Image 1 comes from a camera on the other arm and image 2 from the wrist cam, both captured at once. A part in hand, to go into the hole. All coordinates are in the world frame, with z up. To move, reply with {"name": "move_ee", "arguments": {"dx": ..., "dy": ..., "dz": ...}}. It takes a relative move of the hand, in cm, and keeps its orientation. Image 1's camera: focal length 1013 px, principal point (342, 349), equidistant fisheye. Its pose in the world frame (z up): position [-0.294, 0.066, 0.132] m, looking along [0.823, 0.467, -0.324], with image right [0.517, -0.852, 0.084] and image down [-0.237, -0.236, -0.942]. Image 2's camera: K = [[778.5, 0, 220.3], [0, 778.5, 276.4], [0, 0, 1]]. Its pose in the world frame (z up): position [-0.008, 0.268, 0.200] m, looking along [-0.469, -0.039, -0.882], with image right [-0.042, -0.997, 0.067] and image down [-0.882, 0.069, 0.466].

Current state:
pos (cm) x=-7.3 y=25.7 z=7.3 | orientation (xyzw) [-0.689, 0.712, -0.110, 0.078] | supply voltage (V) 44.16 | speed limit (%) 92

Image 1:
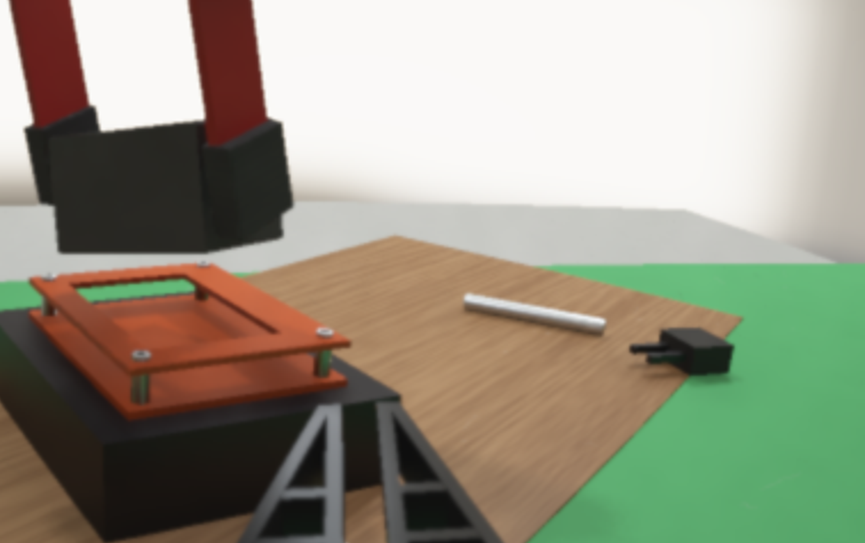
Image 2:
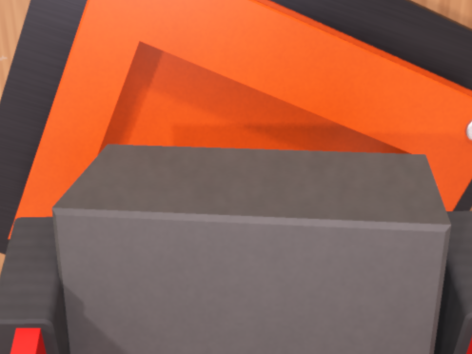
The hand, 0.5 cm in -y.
{"name": "move_ee", "arguments": {"dx": 0.0, "dy": -0.5, "dz": 0.0}}
